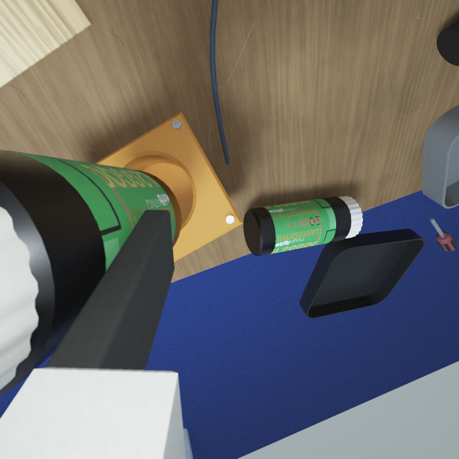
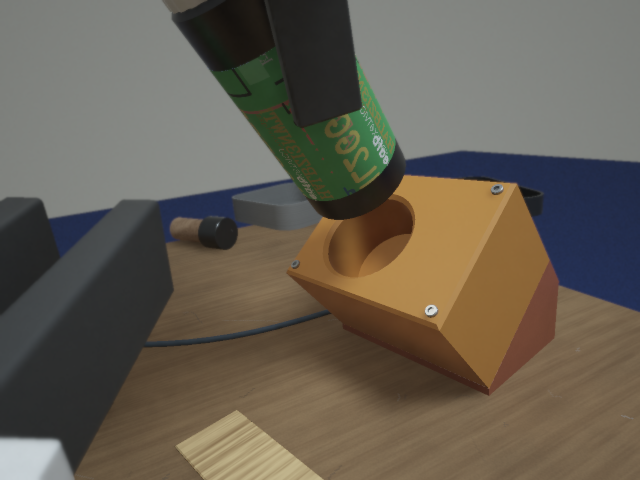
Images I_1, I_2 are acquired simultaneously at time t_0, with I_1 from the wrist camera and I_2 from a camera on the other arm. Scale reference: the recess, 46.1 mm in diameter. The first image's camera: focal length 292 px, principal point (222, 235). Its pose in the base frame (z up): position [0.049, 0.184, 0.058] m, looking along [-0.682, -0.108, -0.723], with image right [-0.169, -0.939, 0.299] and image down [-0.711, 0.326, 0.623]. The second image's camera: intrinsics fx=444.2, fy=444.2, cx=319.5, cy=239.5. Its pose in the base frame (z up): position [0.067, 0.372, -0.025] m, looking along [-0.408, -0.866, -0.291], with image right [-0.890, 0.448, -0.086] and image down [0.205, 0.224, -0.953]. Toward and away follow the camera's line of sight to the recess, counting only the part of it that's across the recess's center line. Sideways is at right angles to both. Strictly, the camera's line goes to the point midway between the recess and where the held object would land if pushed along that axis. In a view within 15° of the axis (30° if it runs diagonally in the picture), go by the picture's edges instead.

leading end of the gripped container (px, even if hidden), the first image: (135, 218)
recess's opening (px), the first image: (151, 196)
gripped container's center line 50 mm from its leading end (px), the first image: (74, 236)
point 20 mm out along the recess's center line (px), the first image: (141, 194)
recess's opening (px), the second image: (366, 234)
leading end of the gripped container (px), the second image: (358, 182)
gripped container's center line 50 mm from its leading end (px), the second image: (301, 89)
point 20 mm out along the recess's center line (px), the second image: (345, 208)
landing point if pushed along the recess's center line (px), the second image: (386, 219)
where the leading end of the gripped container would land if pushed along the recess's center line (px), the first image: (150, 217)

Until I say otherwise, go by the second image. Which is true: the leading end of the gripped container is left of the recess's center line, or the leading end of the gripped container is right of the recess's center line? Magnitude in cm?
right, 1.17 cm

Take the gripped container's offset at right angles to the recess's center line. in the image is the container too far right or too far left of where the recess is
too far right

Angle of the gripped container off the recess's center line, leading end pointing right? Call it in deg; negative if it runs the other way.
-4
